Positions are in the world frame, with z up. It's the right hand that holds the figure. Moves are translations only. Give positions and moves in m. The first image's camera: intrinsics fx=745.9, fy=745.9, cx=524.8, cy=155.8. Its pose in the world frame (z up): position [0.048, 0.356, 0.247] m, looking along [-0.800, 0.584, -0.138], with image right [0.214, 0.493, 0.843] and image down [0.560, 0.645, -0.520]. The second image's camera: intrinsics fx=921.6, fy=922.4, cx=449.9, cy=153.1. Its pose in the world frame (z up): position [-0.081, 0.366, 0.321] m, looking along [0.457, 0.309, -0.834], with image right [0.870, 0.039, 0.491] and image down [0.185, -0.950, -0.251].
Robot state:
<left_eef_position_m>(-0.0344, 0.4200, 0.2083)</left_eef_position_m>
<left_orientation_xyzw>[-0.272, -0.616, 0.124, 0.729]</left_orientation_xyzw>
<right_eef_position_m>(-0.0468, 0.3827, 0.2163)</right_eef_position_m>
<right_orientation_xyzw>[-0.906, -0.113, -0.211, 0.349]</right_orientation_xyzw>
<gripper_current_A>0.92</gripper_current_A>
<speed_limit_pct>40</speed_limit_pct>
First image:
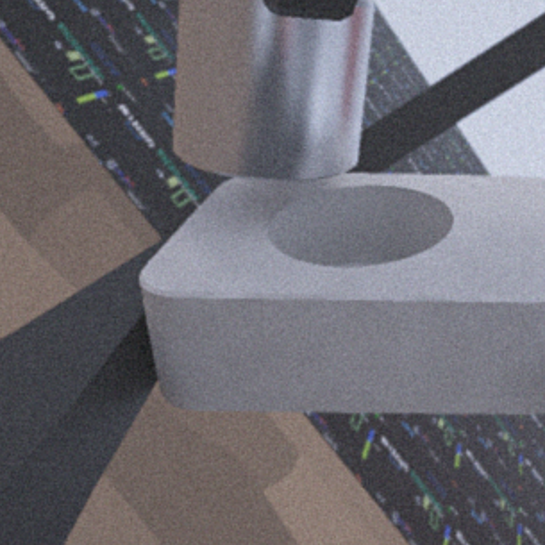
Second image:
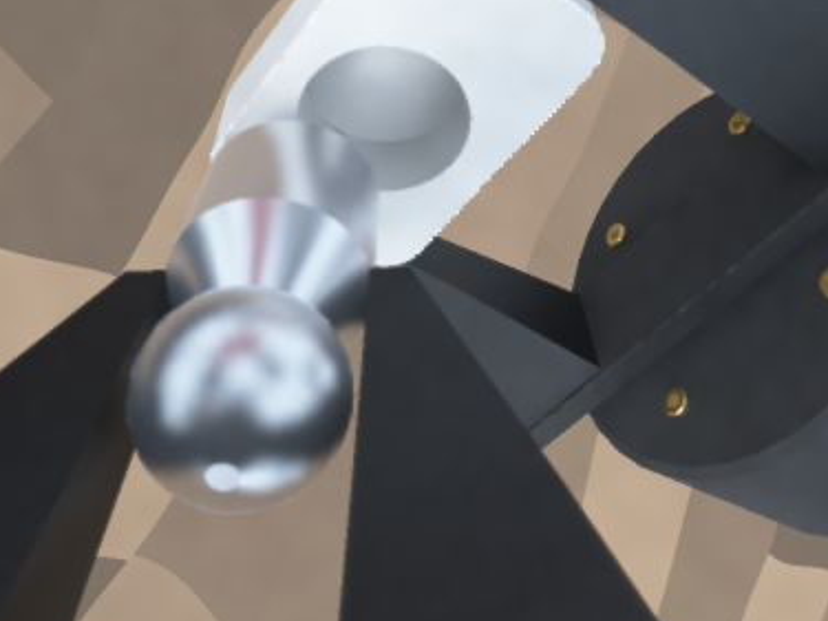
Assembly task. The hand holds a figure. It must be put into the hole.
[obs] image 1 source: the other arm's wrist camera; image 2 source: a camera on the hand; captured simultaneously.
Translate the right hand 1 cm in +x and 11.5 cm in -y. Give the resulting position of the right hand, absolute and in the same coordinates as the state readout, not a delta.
(-0.0368, 0.2677, 0.2163)
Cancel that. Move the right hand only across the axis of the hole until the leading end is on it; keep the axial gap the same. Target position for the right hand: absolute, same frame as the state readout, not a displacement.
(-0.0386, 0.3880, 0.2273)
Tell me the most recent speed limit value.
40%
